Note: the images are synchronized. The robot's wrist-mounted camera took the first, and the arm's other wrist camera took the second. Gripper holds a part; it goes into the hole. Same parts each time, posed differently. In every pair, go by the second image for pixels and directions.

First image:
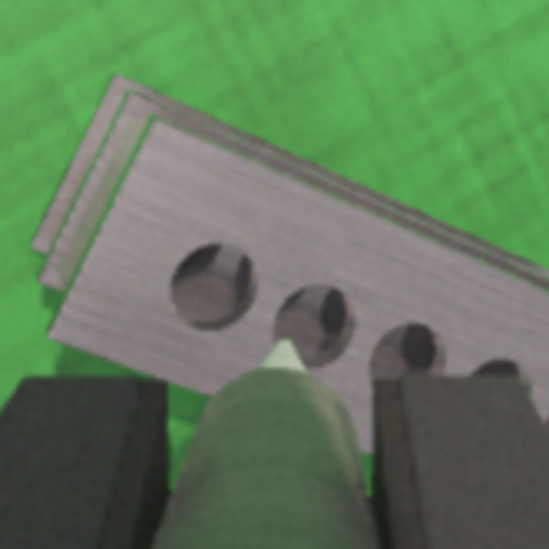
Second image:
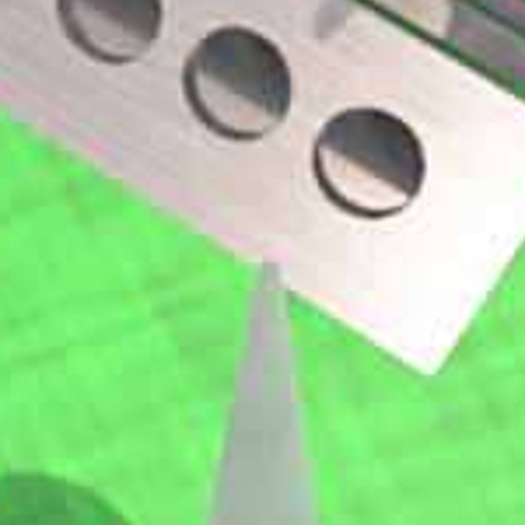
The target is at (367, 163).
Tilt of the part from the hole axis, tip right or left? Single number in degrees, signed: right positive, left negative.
-17

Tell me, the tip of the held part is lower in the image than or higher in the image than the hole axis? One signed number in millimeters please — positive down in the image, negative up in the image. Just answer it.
2

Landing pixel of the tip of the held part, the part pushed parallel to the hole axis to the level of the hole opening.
(347, 178)

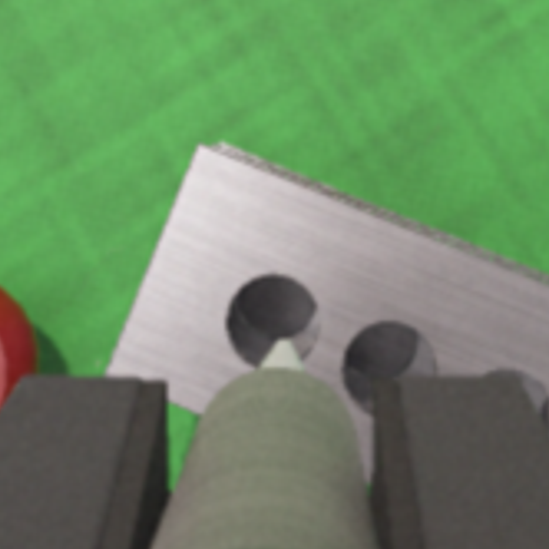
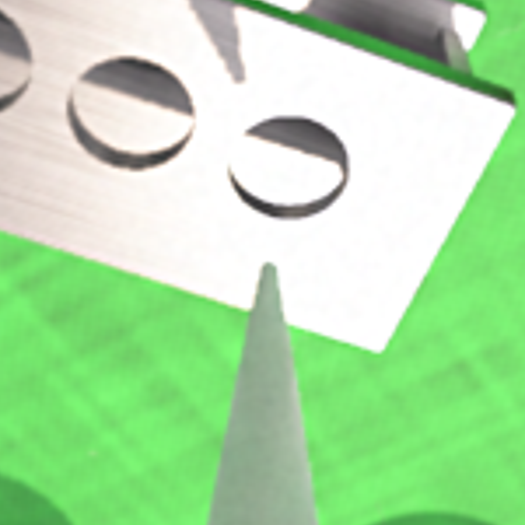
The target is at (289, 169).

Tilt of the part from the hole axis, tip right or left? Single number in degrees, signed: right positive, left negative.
0

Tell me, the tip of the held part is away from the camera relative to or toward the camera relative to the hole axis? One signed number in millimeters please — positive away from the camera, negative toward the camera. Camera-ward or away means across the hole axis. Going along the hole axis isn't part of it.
0

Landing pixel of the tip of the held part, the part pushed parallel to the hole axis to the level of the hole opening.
(271, 168)

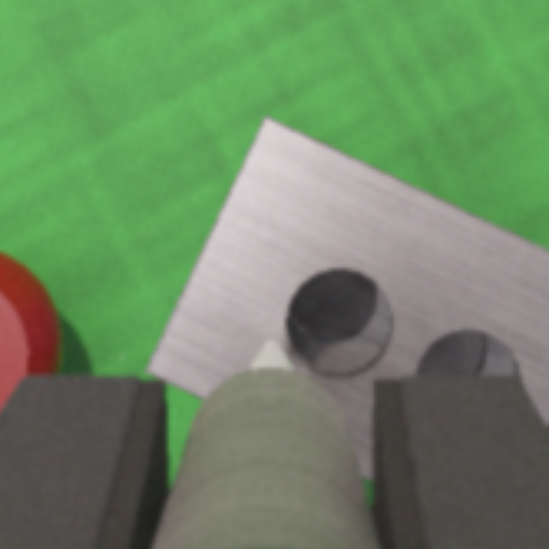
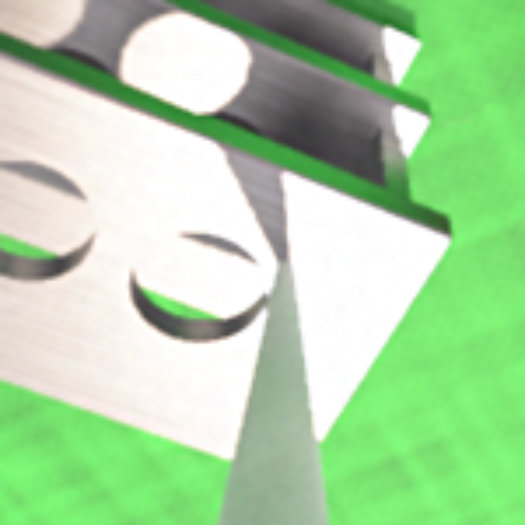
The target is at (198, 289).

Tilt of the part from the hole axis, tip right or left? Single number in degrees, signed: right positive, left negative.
1

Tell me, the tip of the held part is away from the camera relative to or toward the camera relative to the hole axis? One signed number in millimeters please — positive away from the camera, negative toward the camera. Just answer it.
-4

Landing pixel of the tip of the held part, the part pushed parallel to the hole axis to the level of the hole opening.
(285, 265)
